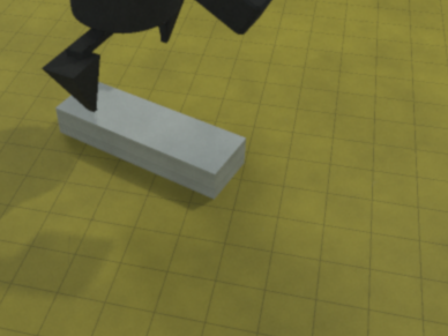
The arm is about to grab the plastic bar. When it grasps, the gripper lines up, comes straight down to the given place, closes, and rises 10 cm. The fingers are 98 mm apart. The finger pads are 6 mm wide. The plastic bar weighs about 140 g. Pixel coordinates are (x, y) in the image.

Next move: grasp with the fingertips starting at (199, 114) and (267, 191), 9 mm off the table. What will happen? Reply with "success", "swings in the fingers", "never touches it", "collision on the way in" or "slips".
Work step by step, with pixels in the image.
Way in: clear.
The fingers overlap it by 15 mm from their tips.
They meet a corner or a slope.
That's too steep for friction to hold.
Answer: slips
